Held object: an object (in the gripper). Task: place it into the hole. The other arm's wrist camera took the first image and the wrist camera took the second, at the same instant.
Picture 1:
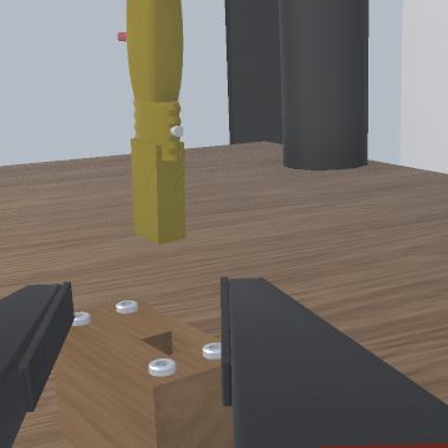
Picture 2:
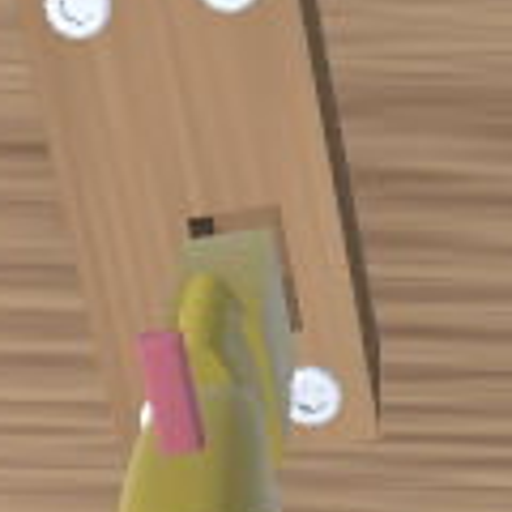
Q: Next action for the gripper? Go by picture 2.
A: Swing the object's back end 4° towards the camera, pivoting on its tip. Move the object 5.2 mm away from the camera. Then slide it straight in.
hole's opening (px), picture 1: [170, 342]
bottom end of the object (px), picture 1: [159, 236]
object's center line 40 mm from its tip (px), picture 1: [154, 48]
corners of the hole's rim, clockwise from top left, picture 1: [139, 339], [171, 330], [201, 345], [168, 355]
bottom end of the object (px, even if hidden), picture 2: [240, 294]
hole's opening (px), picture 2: [246, 275]
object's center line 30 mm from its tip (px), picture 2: [217, 457]
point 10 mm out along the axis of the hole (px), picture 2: [239, 307]
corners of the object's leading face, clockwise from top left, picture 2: [187, 240], [269, 227], [292, 346], [211, 358]
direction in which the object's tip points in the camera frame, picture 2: [-0.01, -0.42, 0.91]
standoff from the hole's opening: 22.9 mm
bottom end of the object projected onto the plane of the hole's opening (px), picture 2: [255, 220]
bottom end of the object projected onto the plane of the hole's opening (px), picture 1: [165, 334]
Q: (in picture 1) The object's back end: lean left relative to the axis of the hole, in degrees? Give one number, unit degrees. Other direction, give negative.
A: -2
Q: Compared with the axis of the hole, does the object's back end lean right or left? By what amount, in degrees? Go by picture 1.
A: right, 2°
